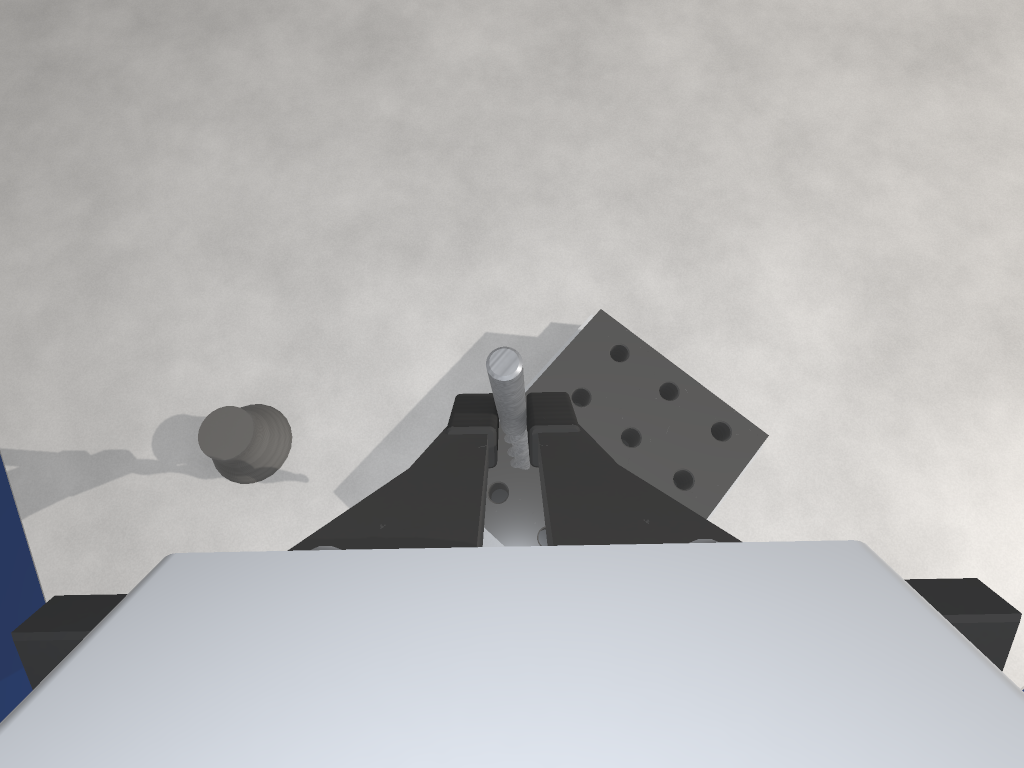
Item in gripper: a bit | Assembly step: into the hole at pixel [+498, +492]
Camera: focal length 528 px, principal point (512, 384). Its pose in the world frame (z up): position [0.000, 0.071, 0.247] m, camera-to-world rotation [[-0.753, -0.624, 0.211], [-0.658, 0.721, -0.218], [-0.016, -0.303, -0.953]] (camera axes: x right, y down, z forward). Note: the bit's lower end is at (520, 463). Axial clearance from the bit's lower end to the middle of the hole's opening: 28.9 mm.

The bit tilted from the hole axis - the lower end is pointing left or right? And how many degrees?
right, 1.8°
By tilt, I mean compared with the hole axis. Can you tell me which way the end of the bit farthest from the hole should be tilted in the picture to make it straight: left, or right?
Right
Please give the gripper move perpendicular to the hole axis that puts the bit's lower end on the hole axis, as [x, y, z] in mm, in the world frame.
[2.3, 9.8, 0.0]
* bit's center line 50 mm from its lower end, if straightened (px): (520, 428)
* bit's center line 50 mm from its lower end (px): (513, 419)
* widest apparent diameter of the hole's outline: 20 px
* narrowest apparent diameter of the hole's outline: 20 px
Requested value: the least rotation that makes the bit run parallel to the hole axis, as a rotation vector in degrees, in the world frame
[-1, -3, 0]
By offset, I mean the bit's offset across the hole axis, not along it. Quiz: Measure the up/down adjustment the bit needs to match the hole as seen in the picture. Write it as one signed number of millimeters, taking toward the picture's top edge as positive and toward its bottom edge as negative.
-6 mm
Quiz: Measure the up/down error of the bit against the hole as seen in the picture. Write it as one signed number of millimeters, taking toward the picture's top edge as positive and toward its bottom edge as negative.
+6 mm
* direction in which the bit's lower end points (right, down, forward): [0.05, 0.34, 0.94]
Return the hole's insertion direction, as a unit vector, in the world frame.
[0.00, 0.00, -1.00]
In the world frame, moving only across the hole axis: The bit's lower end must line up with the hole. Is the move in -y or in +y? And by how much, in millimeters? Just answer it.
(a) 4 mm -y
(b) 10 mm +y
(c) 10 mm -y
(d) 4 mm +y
b
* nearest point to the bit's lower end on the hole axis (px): (494, 482)
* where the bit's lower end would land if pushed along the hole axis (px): (520, 476)
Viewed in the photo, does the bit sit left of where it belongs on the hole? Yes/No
No
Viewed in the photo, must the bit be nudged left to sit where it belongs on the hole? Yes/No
Yes
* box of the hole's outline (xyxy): [488, 482, 507, 502]
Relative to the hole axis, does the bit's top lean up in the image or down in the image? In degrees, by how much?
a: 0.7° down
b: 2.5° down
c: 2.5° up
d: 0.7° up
c
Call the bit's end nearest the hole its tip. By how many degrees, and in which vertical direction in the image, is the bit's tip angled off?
2.5° down
